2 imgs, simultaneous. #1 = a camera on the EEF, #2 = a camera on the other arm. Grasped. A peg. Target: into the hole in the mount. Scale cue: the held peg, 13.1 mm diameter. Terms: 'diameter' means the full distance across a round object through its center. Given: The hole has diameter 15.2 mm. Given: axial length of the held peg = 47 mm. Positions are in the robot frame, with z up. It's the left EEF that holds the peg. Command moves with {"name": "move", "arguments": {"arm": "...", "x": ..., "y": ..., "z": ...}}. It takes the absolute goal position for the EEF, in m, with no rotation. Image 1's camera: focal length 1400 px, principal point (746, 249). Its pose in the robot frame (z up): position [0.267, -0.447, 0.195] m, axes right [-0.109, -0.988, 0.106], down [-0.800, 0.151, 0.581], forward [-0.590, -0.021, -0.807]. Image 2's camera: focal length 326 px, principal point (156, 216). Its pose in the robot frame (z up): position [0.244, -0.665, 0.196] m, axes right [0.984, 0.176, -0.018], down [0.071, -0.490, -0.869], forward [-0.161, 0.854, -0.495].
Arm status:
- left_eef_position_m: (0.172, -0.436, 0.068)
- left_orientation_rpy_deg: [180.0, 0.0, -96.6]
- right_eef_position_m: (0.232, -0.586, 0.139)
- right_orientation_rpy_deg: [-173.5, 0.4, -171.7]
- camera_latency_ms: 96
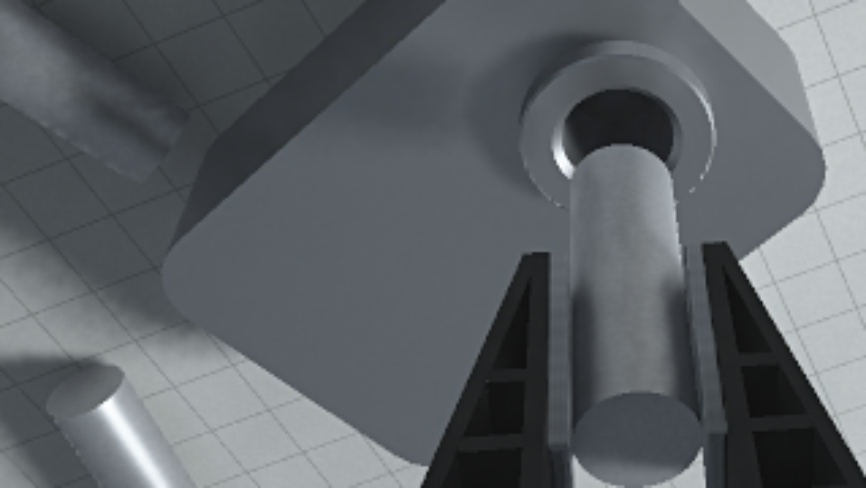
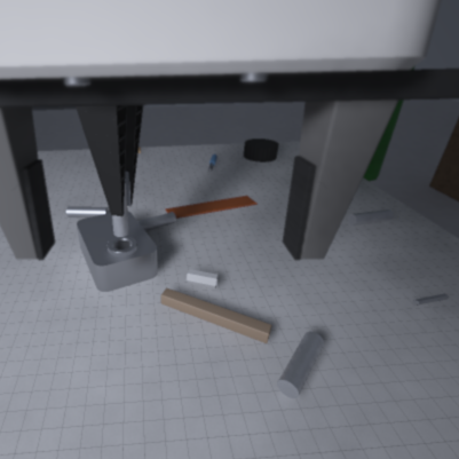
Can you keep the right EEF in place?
{"name": "move", "arguments": {"arm": "right", "x": 0.232, "y": -0.586, "z": 0.139}}
